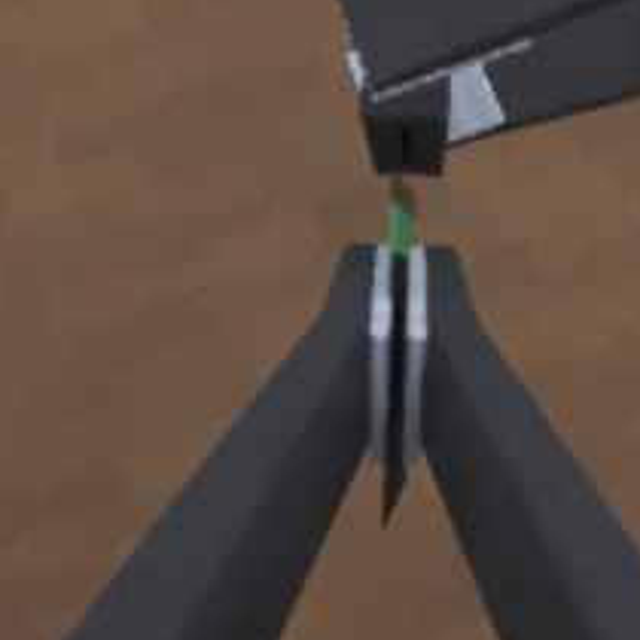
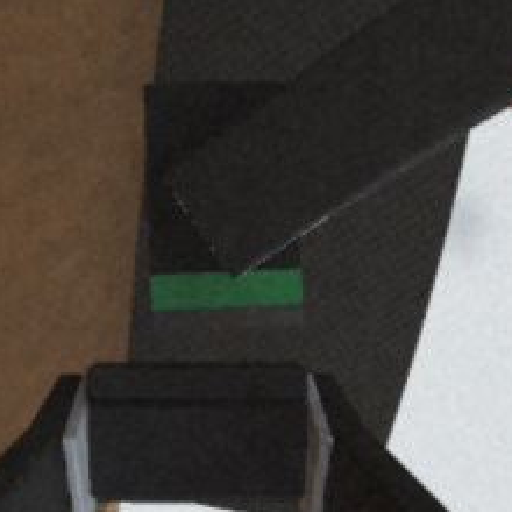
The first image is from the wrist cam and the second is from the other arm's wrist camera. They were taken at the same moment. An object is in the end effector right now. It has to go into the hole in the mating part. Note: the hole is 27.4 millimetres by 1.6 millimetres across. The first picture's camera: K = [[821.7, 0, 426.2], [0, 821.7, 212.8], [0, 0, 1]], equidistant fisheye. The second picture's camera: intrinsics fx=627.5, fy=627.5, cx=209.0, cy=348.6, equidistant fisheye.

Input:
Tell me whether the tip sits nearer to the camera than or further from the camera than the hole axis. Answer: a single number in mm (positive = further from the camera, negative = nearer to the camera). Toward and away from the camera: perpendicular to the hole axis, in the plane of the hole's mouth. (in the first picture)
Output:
-5.7
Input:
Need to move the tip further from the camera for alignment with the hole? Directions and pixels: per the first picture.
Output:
yes
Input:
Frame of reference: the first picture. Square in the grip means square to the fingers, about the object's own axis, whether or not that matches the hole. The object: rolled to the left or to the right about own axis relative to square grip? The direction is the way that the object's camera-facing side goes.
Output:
left
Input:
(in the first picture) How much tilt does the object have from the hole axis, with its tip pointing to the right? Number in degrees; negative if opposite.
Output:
0
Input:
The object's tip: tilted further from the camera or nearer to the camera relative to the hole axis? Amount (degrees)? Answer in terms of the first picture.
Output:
3° nearer
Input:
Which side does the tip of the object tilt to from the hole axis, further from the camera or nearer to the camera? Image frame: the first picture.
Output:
nearer
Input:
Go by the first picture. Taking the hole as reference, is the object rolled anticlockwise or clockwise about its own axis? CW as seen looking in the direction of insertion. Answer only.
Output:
anticlockwise
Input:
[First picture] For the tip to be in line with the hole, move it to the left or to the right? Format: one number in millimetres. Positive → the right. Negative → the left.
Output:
0.1
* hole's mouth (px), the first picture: (407, 151)
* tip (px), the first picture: (405, 185)
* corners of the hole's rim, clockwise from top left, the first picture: (399, 127), (411, 127), (413, 170), (403, 169)
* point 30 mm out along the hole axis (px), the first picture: (400, 354)
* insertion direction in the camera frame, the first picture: [0.03, -0.99, 0.15]
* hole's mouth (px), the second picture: (197, 364)
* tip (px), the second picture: (229, 329)
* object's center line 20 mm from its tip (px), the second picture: (224, 215)
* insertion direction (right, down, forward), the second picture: [0.00, 1.00, 0.07]
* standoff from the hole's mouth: 6.2 mm
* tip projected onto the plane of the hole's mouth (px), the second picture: (229, 364)
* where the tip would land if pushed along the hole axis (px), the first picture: (406, 142)
